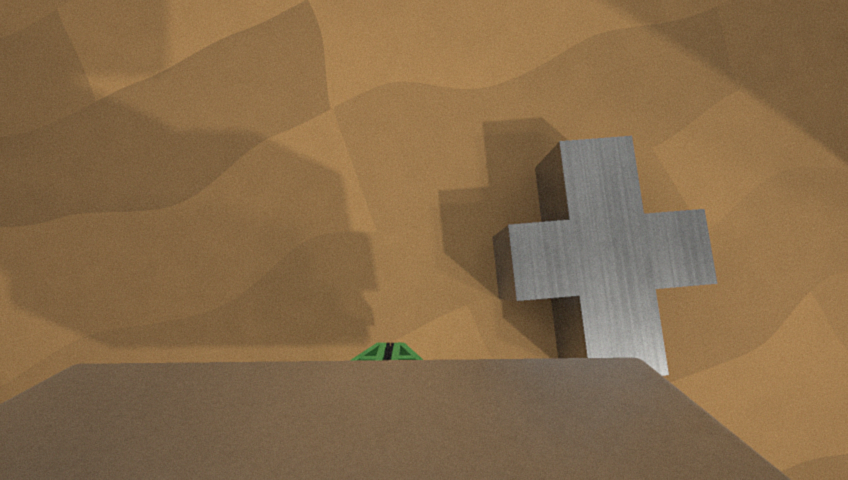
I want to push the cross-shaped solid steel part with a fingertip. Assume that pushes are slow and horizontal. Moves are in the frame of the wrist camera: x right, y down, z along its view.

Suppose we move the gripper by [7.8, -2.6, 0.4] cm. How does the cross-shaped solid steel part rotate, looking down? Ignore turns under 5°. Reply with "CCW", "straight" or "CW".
CCW
